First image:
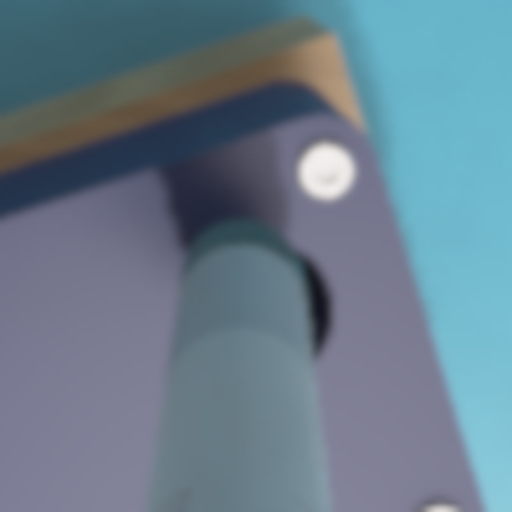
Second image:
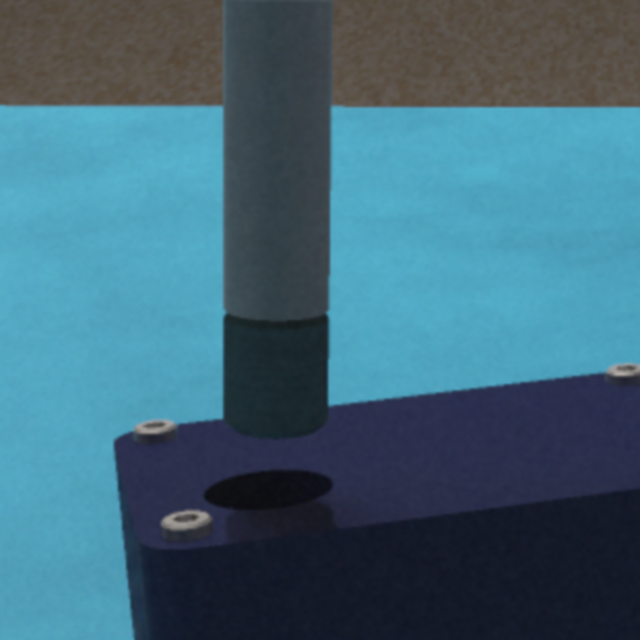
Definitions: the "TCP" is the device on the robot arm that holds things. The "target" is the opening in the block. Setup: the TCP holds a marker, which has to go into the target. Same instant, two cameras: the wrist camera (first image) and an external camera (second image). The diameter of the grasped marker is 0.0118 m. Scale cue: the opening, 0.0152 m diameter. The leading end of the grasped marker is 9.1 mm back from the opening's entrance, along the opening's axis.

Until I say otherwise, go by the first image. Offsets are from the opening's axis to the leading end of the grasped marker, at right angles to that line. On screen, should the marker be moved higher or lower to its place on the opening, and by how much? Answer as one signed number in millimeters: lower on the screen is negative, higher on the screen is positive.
-5 mm
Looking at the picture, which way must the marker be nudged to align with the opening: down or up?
Down
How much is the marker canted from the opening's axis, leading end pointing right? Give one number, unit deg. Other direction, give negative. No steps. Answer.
5
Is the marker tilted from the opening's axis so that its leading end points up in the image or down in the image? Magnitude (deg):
0°
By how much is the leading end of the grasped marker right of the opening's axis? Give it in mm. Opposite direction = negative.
-3
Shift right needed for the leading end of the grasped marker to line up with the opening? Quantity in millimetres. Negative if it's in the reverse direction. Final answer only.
3
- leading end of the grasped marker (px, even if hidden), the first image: [242, 278]
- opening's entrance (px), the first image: [259, 313]
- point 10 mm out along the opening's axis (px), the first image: [269, 334]
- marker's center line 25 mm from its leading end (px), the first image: [241, 335]
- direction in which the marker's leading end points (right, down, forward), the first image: [0.01, -0.24, 0.97]
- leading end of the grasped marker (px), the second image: [275, 426]
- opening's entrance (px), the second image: [268, 489]
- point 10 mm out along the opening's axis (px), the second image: [261, 407]
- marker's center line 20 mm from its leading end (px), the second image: [276, 253]
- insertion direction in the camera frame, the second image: [0.06, 0.97, 0.23]
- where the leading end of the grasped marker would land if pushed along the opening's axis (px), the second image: [282, 503]
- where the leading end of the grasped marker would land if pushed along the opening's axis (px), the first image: [234, 260]
